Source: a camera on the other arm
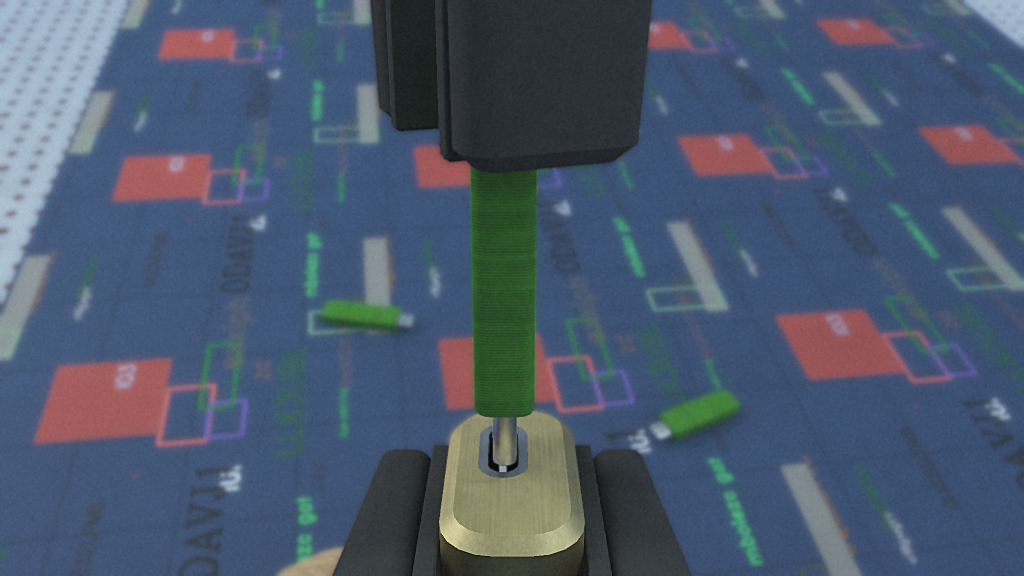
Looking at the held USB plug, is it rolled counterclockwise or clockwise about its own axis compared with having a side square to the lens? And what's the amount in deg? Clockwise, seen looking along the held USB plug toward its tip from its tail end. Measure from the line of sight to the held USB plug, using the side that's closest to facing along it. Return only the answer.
1° clockwise
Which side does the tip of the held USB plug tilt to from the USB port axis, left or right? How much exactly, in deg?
0°
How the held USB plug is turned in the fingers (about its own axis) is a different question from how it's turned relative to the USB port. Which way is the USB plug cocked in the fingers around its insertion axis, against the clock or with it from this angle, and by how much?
With the clock, 22°
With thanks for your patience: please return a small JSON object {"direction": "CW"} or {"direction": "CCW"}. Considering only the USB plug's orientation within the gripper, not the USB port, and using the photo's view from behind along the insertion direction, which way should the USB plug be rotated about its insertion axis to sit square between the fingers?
{"direction": "CCW"}
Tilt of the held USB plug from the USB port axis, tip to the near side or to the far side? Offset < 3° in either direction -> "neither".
neither
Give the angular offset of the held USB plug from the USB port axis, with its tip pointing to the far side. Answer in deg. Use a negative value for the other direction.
0
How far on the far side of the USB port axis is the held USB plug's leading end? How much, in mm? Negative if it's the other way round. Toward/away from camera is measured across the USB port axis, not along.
0
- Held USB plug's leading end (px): x=505, y=446
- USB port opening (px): x=503, y=449
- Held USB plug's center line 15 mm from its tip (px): x=504, y=318
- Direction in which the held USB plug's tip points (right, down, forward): [0.00, 0.94, 0.35]
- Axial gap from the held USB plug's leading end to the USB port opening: 0 mm
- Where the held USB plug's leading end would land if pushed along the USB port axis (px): x=505, y=449
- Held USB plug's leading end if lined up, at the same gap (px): x=503, y=446
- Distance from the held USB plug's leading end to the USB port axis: 0 mm
